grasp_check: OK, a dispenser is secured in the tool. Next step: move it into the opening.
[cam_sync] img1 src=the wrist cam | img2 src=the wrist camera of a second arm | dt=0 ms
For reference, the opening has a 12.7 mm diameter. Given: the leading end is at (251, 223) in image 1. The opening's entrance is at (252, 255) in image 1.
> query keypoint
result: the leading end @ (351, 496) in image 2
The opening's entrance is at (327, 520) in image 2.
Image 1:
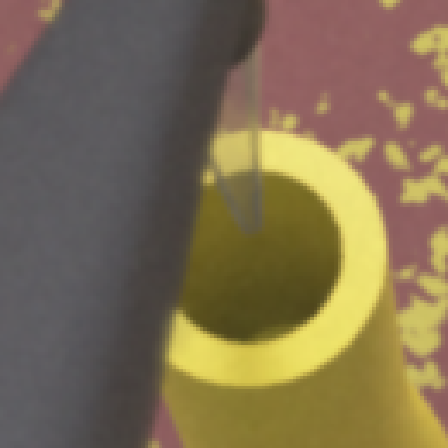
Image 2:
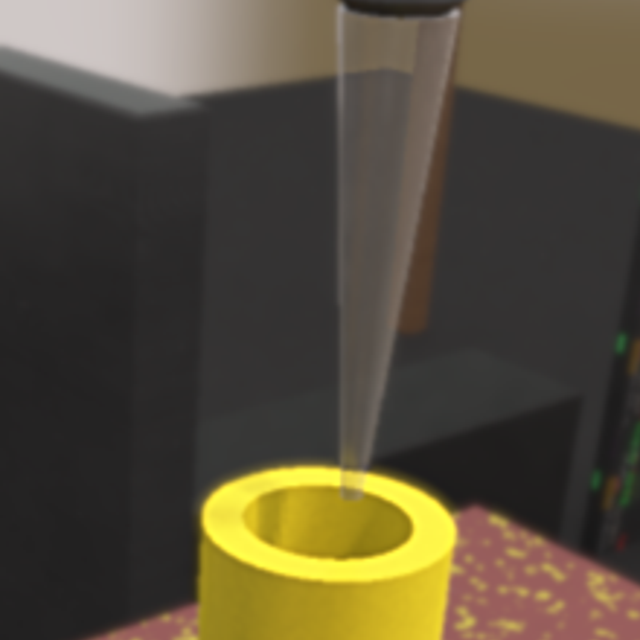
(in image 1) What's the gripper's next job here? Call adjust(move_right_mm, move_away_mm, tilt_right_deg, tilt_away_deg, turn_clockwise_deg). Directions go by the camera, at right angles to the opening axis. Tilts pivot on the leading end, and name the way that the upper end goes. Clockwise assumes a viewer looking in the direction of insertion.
adjust(-0.5, -1.4, 0, 0, 0)

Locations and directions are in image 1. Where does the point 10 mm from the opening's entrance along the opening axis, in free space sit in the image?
(238, 203)

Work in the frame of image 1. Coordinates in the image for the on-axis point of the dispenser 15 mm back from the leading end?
(228, 141)

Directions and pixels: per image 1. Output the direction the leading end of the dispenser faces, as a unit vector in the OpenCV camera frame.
[0.05, 0.52, 0.86]

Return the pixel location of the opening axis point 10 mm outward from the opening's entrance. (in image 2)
(339, 393)

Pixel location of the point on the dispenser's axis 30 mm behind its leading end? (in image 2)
(392, 69)

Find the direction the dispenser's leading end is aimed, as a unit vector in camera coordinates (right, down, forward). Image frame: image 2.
[-0.02, 0.87, 0.50]

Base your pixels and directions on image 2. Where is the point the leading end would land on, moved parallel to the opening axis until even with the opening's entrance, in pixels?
(348, 522)

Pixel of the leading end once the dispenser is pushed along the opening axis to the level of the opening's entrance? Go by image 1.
(254, 234)

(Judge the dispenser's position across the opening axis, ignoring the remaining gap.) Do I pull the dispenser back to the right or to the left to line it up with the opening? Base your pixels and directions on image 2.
left
